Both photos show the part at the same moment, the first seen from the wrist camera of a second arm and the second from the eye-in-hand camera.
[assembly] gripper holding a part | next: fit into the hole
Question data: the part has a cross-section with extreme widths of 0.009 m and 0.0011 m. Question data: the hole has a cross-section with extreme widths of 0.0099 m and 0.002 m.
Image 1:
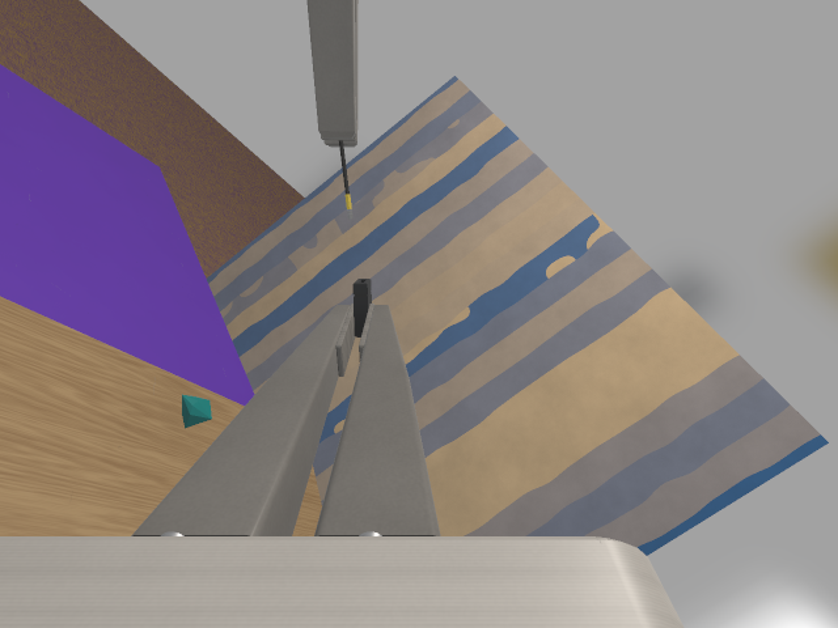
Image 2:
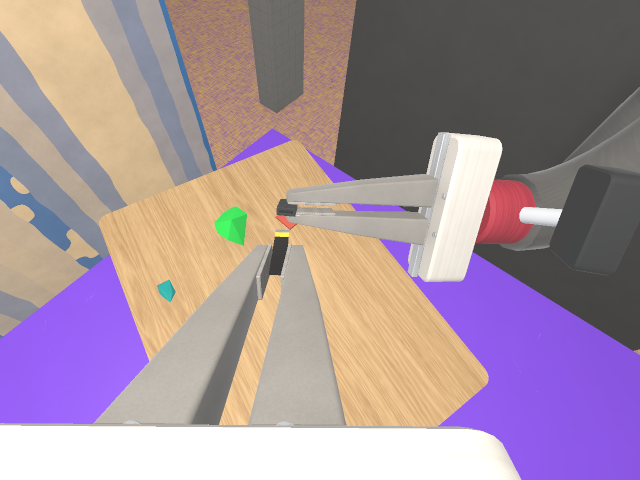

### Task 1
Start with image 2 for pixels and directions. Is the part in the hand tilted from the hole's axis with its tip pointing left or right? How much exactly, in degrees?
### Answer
Left, 5 degrees
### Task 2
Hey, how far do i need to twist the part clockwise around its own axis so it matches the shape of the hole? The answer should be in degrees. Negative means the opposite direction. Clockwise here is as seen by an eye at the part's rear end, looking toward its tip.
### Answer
+2
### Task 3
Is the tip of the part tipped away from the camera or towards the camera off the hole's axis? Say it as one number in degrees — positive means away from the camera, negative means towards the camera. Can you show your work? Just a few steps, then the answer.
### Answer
Tip at x=282, y=230
50 mm back along its center line: x=277, y=271
If it were straight, that would be at x=271, y=264
The difference has a component of 5.2 px away from the camera
At about 1.65 px/mm, that's 5.2 / 1.65 = 3.2 mm
Its rear end leans asin(3.2 / 50) = 4° that way, so its tip points towards the camera
Final answer: -4
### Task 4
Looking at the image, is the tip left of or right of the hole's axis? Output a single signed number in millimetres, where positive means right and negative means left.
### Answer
+1.8
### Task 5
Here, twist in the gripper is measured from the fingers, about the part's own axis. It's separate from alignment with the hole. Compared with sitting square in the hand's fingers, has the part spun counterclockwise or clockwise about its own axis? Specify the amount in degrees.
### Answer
Clockwise, 3 degrees
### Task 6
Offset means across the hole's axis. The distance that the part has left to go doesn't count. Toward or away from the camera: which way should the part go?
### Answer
Toward the camera
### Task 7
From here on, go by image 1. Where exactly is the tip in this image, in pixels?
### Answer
x=350, y=218
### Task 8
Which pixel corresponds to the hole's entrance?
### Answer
x=362, y=281
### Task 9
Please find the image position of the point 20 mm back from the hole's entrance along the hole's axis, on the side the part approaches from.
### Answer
x=361, y=235
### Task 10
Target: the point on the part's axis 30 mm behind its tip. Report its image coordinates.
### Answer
x=341, y=144
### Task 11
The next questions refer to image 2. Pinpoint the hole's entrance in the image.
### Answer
x=286, y=212
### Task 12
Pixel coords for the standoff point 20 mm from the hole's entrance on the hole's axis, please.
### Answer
x=282, y=221
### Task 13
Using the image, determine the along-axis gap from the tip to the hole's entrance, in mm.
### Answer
27.1 mm
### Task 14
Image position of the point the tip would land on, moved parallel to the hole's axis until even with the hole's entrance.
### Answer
x=286, y=217
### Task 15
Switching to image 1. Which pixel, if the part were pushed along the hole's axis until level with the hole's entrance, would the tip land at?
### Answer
x=352, y=281
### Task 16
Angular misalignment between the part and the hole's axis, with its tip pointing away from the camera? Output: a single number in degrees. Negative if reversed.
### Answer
+3
